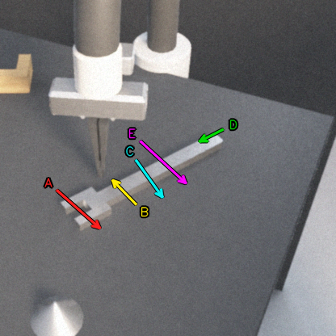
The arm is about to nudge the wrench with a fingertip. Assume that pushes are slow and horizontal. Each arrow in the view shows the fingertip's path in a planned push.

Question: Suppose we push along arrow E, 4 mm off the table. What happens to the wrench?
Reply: It slides, and turns clockwise by about 25° (seen from above).
